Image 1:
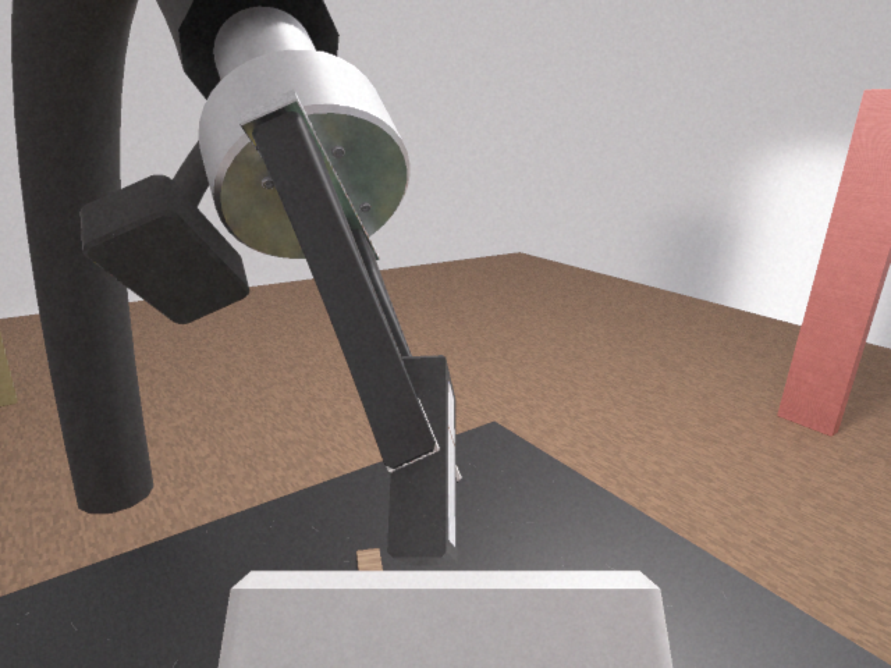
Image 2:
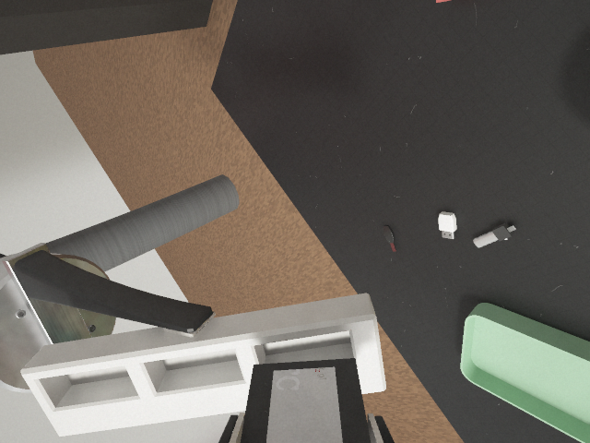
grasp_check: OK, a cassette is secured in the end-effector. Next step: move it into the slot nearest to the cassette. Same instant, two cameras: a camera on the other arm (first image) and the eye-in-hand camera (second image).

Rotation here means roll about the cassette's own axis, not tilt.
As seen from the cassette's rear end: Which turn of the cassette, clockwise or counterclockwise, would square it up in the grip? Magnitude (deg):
clockwise, 5 deg

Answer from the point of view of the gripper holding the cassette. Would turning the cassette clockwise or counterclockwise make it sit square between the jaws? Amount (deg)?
clockwise, 5 deg

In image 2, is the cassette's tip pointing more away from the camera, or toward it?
away
